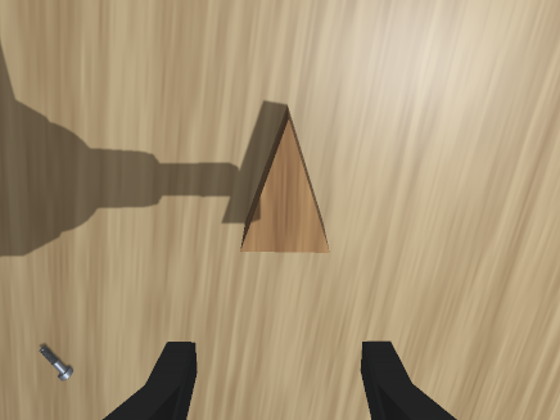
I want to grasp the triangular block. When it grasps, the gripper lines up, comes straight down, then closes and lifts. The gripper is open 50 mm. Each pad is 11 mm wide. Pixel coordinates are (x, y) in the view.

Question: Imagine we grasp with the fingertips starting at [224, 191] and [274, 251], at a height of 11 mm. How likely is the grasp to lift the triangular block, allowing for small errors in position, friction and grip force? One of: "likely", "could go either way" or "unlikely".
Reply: could go either way
